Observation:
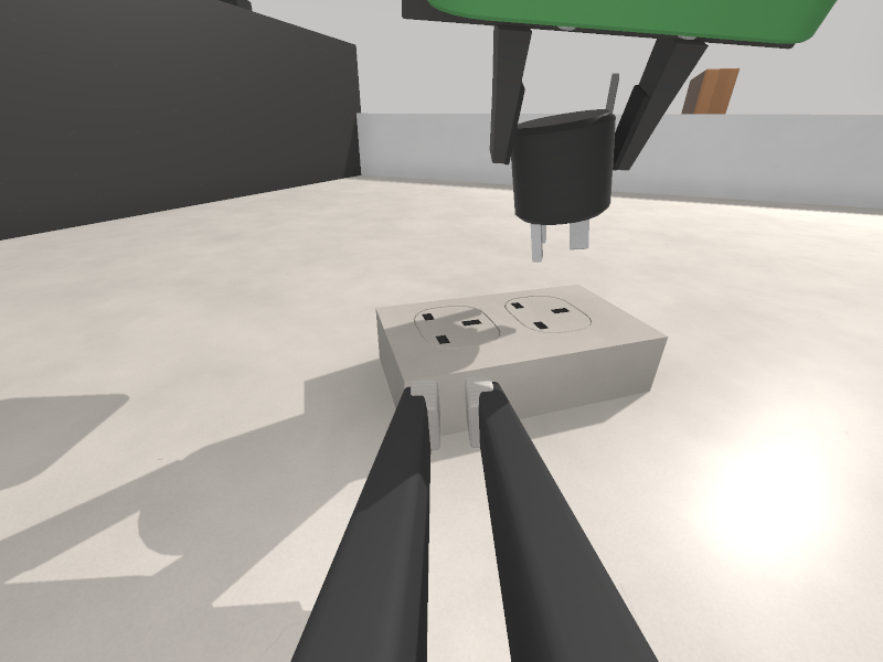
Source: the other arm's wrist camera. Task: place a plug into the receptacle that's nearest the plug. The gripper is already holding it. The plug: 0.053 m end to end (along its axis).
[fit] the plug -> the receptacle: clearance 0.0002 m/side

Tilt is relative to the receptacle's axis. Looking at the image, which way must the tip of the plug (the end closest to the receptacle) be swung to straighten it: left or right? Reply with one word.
left
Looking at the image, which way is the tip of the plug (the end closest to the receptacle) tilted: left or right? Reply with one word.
right
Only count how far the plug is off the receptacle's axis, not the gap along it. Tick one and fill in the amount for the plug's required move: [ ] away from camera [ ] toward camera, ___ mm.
Toward camera, 8.6 mm
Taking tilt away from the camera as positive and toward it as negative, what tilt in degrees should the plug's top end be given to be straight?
+7°
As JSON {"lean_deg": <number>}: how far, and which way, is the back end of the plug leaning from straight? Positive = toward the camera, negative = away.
{"lean_deg": 7}
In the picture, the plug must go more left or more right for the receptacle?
More left
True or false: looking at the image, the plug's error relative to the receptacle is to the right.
True
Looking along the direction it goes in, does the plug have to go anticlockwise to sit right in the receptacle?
Yes
